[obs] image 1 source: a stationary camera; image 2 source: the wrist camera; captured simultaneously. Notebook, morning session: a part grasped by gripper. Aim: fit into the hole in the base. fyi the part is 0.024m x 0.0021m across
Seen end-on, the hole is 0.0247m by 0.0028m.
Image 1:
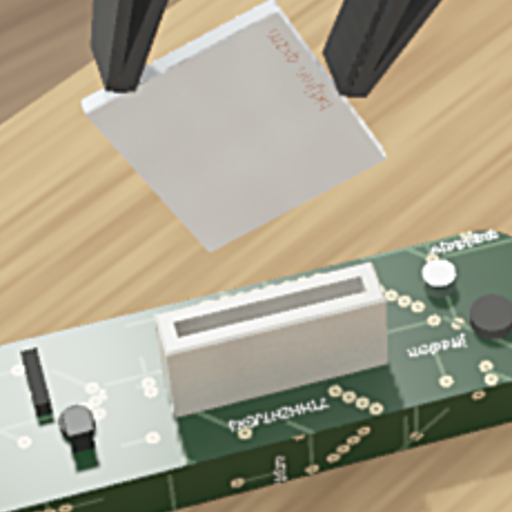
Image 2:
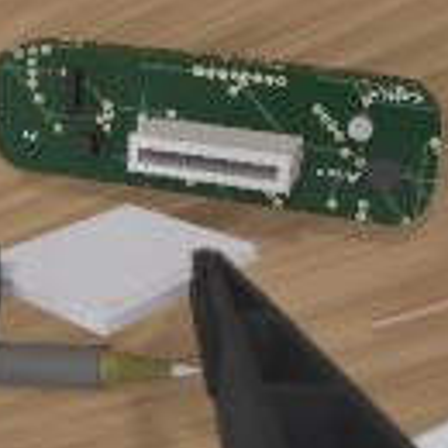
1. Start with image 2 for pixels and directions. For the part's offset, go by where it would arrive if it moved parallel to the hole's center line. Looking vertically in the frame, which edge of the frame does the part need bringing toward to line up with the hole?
The top edge
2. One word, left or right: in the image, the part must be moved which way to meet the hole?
left
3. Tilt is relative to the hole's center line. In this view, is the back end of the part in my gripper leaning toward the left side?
Yes
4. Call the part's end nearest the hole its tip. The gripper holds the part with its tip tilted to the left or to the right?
The tip is tilted to the right.
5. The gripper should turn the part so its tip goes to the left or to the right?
So the tip goes to the left.
